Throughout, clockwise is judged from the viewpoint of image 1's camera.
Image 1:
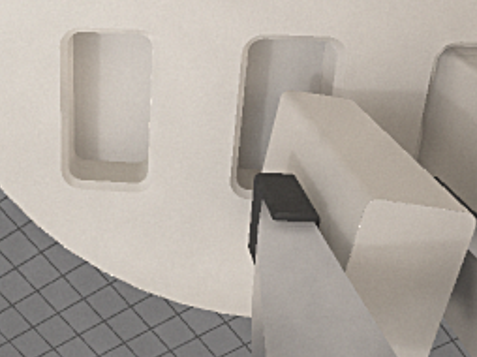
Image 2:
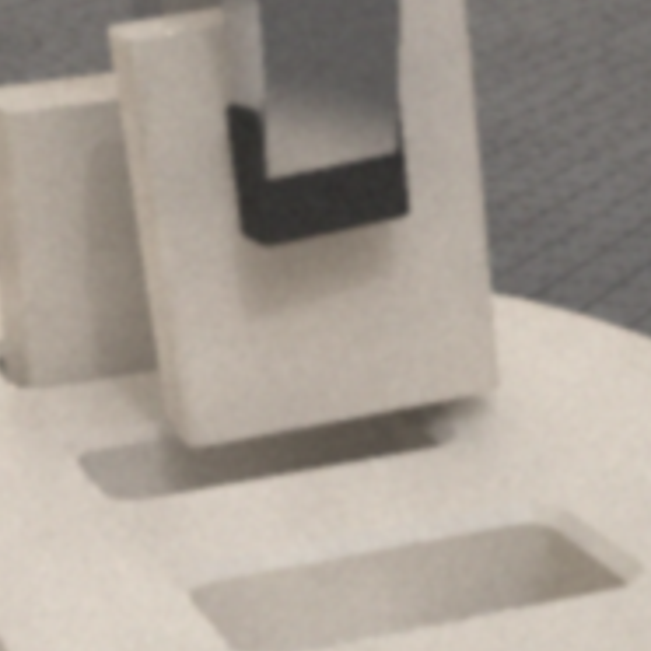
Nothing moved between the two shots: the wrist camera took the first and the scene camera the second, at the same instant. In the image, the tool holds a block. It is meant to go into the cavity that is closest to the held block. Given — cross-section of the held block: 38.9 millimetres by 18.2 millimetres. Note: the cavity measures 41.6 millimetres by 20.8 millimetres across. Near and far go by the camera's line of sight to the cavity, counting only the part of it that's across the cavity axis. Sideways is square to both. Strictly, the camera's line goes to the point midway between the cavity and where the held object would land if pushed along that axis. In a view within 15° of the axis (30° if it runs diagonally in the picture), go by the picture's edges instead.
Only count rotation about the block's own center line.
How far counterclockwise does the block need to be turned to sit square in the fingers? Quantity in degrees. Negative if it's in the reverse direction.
8
